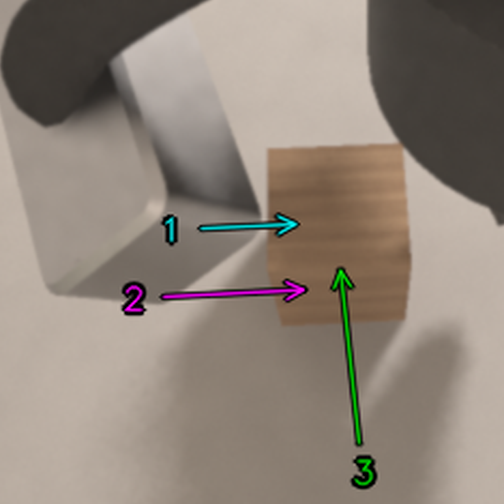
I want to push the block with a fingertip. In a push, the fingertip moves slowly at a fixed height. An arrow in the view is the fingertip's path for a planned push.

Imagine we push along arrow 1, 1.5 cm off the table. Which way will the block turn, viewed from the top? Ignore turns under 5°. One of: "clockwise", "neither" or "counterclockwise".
clockwise

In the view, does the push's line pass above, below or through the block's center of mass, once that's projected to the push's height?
Above it

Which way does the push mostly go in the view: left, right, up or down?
right

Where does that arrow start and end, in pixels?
From (200, 228) to (295, 224)
